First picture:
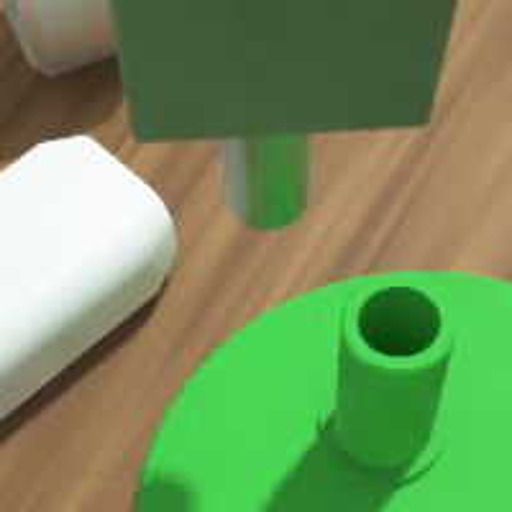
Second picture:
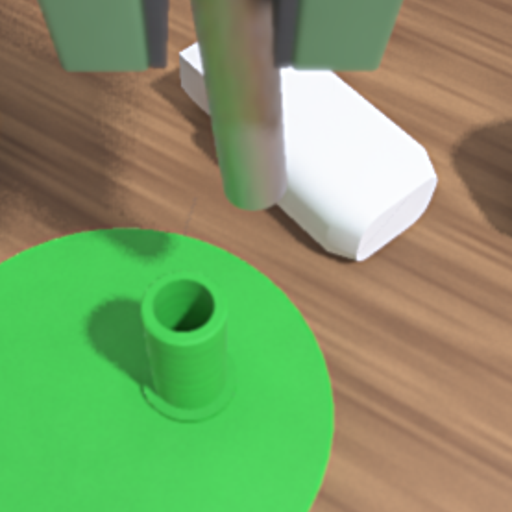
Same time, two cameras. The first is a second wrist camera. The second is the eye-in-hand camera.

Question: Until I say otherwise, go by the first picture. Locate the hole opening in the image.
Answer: (398, 321)
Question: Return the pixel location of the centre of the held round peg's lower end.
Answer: (267, 191)
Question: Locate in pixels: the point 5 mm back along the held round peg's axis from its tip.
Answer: (266, 161)
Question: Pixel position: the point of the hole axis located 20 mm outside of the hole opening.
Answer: (417, 195)
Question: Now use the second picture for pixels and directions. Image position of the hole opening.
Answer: (183, 305)
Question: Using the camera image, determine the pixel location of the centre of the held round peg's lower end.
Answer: (255, 184)
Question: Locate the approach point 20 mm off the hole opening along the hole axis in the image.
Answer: (176, 217)
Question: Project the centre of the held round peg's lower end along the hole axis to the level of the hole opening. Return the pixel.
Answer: (252, 231)
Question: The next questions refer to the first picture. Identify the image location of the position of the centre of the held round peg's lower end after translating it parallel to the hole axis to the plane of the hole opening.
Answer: (270, 255)
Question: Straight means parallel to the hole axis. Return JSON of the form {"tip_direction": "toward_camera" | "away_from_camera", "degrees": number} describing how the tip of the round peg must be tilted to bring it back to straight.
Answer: {"tip_direction": "toward_camera", "degrees": 7}
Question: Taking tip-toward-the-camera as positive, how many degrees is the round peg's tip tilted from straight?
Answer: -7 degrees
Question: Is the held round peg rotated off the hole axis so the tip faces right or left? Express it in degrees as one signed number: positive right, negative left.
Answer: -1
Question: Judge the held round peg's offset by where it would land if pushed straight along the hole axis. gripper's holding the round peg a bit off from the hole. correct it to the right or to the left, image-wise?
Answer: to the right
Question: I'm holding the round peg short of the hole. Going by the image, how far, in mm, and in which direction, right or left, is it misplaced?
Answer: 15.3 mm, left
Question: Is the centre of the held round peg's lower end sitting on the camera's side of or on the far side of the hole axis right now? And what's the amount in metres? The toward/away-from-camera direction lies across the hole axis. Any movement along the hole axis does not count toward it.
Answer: far side, 0.0088 m
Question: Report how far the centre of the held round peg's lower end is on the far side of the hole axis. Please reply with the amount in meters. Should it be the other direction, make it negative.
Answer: 0.0088
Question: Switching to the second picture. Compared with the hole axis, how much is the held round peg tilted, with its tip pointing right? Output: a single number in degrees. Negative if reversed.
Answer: 7
